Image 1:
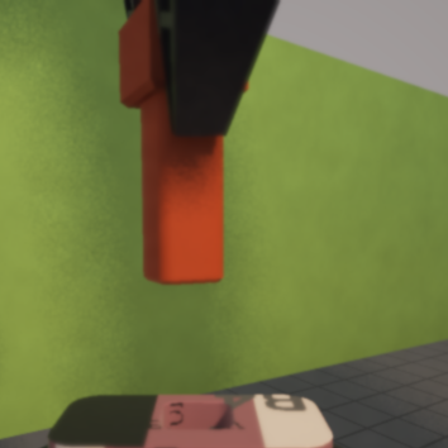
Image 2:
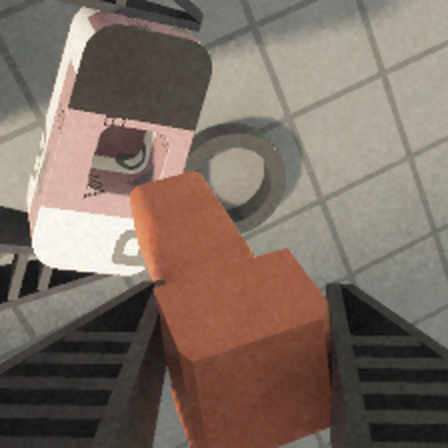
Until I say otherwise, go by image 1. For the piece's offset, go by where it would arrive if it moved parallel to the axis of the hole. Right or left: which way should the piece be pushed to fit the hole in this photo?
It should be pushed to the right.
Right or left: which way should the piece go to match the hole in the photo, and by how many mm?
Right, 2.2 mm
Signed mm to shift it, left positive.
-2.2 mm
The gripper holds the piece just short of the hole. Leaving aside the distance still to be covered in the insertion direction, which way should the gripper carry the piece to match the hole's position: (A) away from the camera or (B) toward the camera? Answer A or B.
B
